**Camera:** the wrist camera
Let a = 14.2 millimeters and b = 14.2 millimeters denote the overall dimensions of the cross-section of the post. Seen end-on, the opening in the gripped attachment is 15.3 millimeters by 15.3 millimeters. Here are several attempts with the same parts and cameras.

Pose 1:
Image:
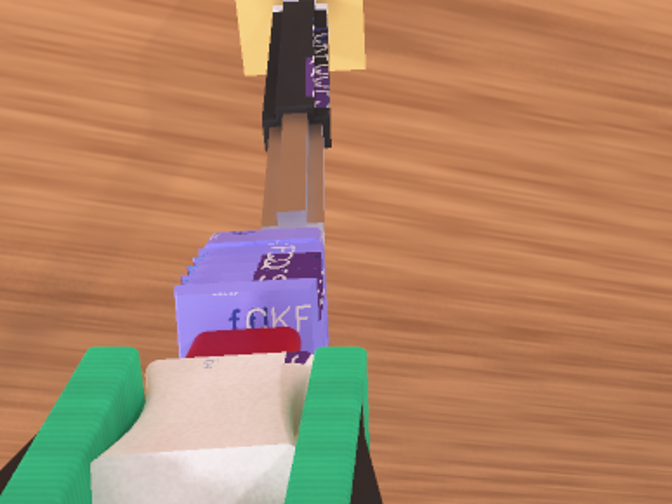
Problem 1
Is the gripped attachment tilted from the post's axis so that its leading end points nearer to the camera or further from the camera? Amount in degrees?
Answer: 22° further
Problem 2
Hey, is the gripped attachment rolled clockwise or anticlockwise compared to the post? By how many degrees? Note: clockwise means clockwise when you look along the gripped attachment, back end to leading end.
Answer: 0°
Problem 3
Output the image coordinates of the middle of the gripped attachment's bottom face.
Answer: (269, 282)
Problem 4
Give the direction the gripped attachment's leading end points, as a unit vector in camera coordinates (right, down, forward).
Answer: [-0.06, -0.12, 0.99]

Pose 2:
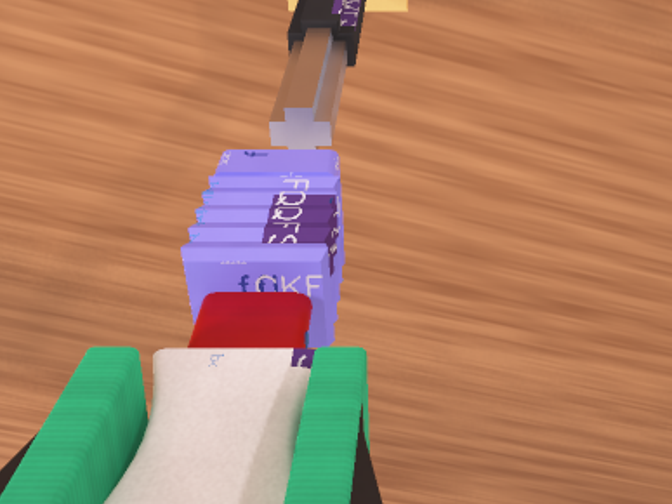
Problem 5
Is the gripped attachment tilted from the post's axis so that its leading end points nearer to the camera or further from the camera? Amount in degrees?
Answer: 0°
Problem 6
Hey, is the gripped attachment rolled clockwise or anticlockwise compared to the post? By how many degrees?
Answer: 0°
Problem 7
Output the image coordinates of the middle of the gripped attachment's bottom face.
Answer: (284, 196)
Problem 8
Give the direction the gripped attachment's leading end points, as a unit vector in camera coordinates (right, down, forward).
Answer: [0.00, -0.48, 0.88]

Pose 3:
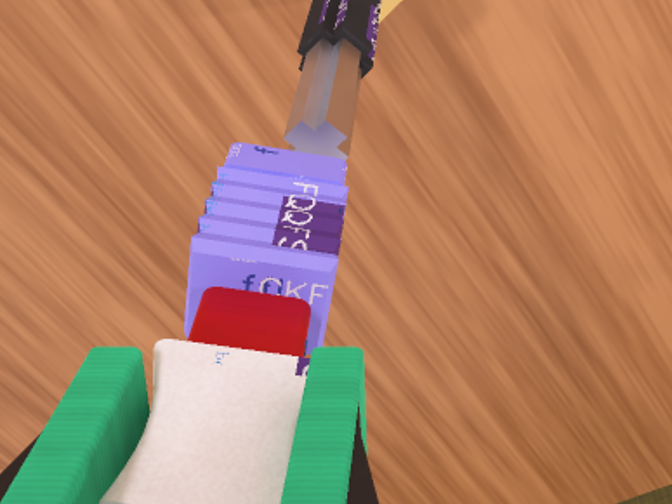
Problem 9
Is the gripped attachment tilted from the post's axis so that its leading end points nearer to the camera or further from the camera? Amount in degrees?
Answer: 0°
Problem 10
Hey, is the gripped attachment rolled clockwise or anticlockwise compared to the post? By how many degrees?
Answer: 33° anticlockwise
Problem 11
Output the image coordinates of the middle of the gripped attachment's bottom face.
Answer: (283, 196)
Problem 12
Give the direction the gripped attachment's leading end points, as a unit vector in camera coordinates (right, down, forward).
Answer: [0.00, -0.48, 0.88]

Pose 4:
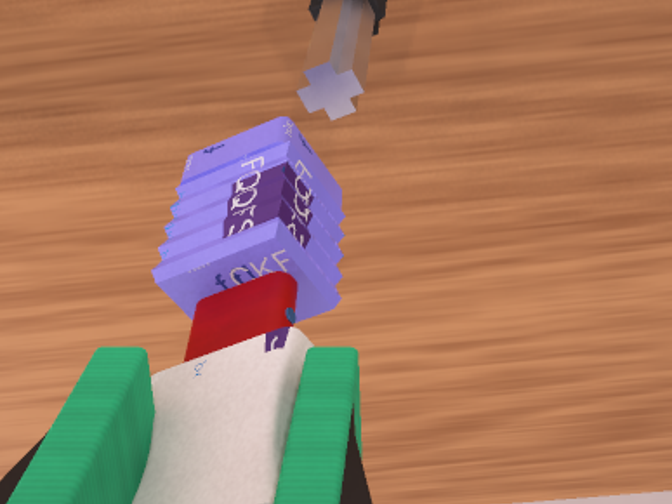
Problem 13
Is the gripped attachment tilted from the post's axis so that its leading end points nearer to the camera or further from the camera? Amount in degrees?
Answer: 5° nearer
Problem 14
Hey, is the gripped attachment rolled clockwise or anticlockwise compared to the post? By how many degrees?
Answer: 2° anticlockwise
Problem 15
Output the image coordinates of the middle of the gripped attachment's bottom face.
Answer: (266, 175)
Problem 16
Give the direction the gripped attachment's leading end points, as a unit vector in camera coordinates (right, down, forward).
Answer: [-0.05, -0.57, 0.82]

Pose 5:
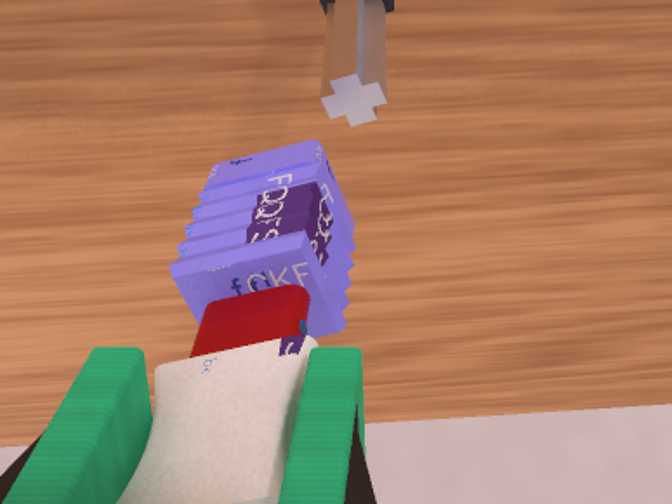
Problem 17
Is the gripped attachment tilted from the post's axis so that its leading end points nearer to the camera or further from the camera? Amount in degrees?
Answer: 7° further
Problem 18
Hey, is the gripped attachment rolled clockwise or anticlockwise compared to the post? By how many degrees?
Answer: 1° clockwise
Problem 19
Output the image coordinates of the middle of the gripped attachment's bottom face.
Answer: (284, 196)
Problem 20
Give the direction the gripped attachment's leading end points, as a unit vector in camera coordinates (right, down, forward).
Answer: [0.00, -0.48, 0.88]
